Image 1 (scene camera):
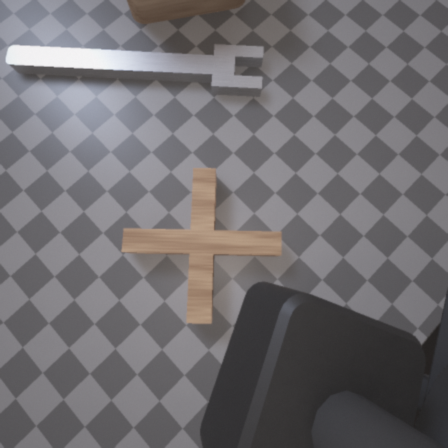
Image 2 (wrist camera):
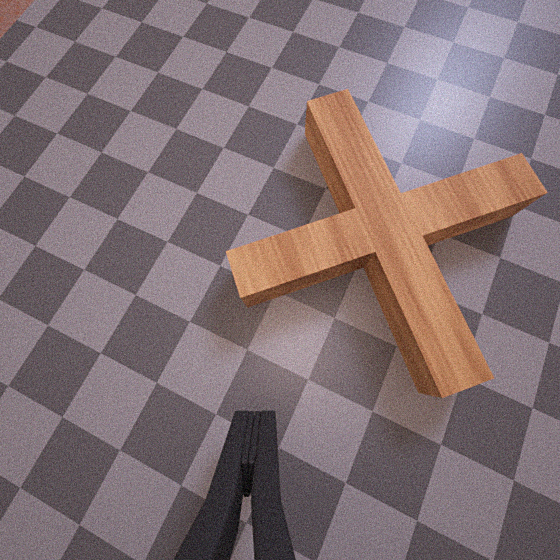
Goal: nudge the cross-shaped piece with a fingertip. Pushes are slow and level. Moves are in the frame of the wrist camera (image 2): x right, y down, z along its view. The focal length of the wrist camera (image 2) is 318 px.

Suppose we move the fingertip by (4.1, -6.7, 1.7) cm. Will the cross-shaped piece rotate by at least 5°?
Yes

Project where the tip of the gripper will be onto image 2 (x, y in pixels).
(376, 209)

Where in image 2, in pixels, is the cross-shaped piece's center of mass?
(381, 232)

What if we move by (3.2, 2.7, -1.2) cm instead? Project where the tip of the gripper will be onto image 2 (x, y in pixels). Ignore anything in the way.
(375, 553)

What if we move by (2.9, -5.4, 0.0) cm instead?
(356, 243)

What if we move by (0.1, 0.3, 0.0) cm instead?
(257, 436)
